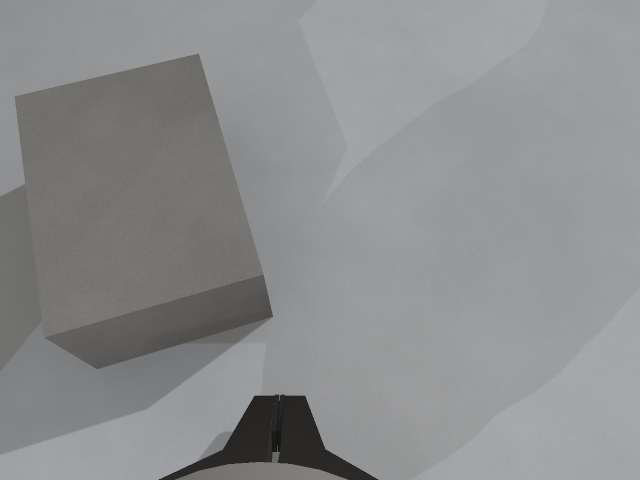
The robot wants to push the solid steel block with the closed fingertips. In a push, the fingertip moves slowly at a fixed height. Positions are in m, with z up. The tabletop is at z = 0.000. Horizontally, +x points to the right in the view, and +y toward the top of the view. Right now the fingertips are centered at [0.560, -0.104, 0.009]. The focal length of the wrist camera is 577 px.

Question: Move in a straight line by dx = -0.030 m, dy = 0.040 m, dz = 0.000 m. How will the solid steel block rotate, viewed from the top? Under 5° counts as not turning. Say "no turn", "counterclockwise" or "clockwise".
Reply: no turn

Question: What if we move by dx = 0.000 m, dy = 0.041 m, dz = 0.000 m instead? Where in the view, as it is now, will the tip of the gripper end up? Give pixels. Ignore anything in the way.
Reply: [283, 273]
